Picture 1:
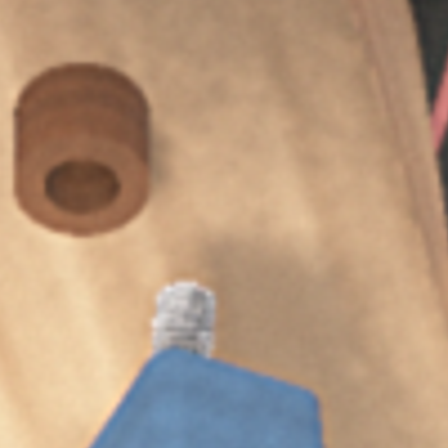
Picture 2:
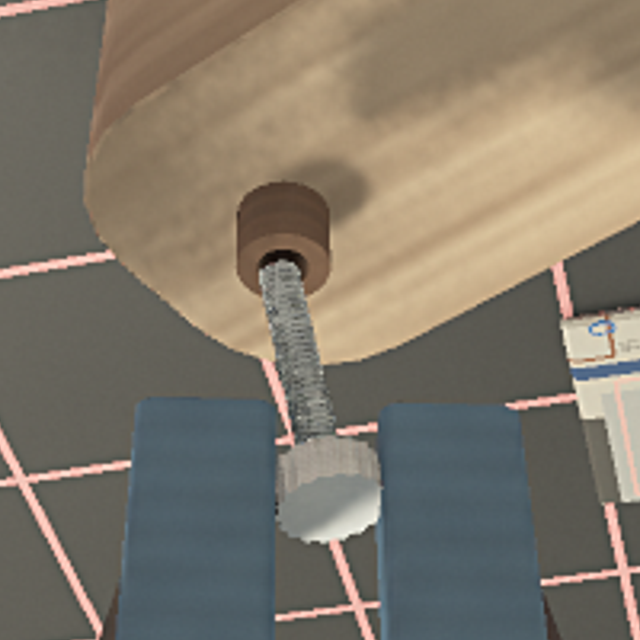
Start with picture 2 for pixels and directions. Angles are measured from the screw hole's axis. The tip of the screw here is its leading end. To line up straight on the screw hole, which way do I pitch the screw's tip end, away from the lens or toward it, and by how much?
Away from the lens, 3°
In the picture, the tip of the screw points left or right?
left
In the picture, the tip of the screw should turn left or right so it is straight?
right
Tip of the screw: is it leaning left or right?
Left.
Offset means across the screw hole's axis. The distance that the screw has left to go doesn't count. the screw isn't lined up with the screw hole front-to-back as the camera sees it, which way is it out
forward, toward the camera
